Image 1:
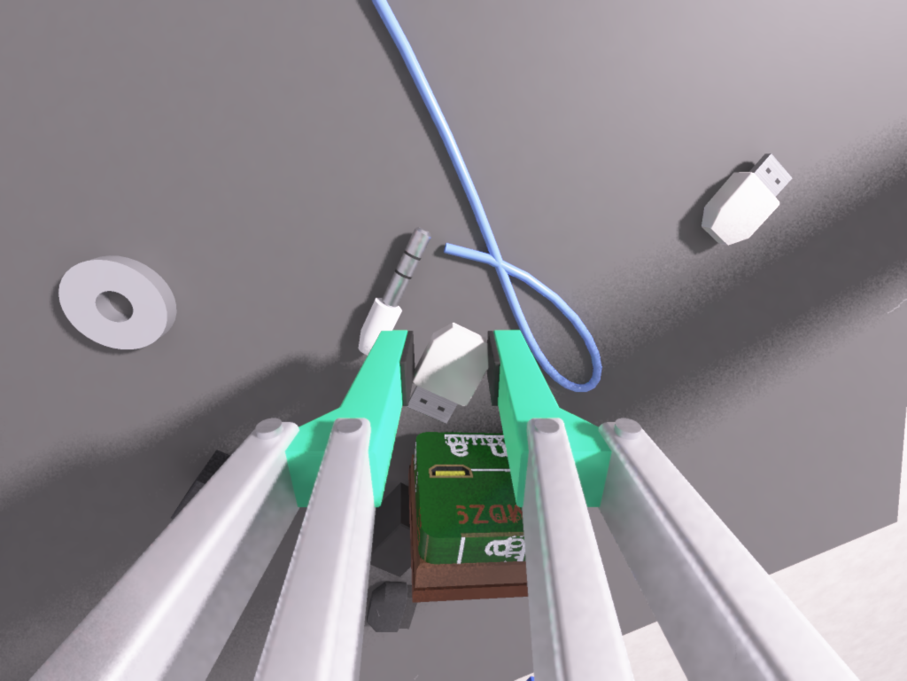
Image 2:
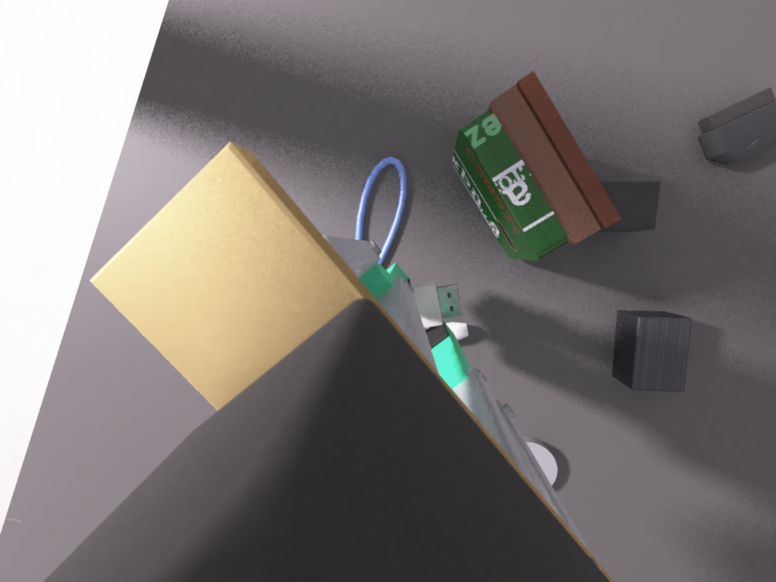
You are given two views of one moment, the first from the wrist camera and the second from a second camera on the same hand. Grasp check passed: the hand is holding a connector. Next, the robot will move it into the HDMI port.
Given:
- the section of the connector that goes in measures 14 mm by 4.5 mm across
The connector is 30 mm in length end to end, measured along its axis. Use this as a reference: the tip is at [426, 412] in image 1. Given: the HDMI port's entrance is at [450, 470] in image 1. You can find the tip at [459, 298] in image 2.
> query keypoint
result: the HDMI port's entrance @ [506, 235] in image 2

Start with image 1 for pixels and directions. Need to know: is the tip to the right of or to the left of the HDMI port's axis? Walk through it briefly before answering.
Tip at [426, 412], HDMI port at [450, 470]
Gap along the axis ≈ 31.8 mm
Pushed straight in, it lands at [418, 487]
Its miss has a component of 29.4 px left
Scale that way ≈ 2.72 px/mm
Offset = 29.4 / 2.72 = 10.8 mm
=> left
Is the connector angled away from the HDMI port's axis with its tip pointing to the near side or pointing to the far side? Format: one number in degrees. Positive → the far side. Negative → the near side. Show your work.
If it were straight, the connector would be seen about 56° from end-on
It's seen about 63° from end-on
Its rear end leans 63 - 56 = 7° to the far side, so its tip points to the near side
=> -7
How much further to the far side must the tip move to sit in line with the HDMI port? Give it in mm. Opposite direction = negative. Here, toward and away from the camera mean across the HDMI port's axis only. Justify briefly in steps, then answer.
Image 1: tip at [426, 412], HDMI port at [450, 470]
Image 2: tip at [459, 298], HDMI port at [506, 235]
Let g be the gap along the axis, d the offset away from image 1's camera, and s the offset to the right in image 1
s ≈ -10.8 mm
In image 1 it looks 16.6 mm out along the axis: 0.75 g + 0.66 d + 0.03 s = 16.6
In image 2 it looks 29.7 mm out along the axis: 0.98 g + 0.19 d - 0.05 s = 29.7
Solving: g = 31.8 mm, d = -10.5 mm
=> 10.5
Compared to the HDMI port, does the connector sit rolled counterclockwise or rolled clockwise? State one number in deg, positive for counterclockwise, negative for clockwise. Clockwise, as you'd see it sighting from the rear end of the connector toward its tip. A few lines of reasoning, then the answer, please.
Across its tip, its midline runs from [407, 403] to [446, 420]
Matched to the HDMI port, that would run from [406, 405] to [445, 419]
So it's rolled about 7° clockwise
=> -7
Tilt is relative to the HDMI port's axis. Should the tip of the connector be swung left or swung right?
It should be swung right.
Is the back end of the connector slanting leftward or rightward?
It slants rightward.
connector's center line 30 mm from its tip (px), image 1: [469, 333]
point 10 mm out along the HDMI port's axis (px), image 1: [453, 449]
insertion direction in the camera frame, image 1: [-0.12, 0.91, 0.39]
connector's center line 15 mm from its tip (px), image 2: [426, 304]
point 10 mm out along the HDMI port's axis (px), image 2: [486, 247]
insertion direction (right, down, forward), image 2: [0.84, -0.52, -0.17]
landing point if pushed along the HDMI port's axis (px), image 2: [525, 260]
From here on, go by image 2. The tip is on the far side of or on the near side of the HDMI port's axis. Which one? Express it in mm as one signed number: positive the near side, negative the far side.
6.9
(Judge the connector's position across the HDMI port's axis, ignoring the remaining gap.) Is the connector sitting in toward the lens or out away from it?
in
